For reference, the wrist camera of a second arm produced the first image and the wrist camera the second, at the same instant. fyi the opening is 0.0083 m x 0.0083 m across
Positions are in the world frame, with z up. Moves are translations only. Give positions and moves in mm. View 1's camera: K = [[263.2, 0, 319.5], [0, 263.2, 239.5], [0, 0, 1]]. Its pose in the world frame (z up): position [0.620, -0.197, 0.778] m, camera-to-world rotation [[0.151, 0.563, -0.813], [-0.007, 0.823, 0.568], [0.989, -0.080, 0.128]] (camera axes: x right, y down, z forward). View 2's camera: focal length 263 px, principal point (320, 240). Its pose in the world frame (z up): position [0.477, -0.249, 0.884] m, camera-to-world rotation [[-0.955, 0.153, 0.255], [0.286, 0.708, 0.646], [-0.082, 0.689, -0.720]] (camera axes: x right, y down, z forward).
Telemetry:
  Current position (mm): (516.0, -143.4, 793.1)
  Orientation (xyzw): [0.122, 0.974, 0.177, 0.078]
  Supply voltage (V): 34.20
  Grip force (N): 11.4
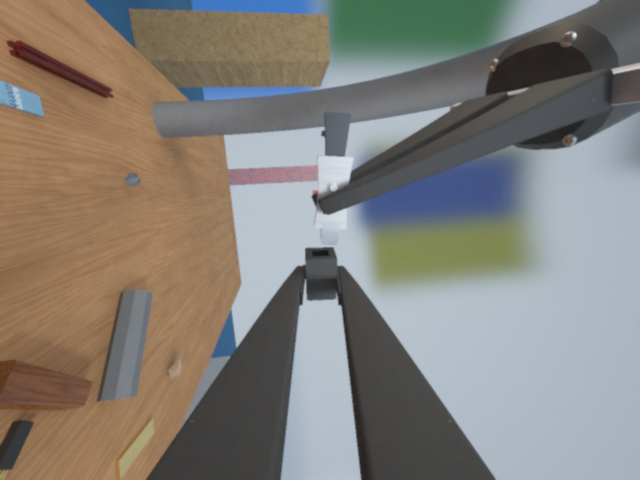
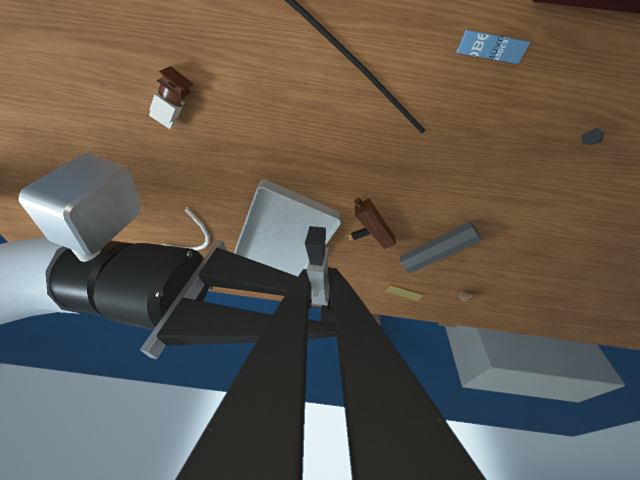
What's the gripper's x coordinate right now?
516.0
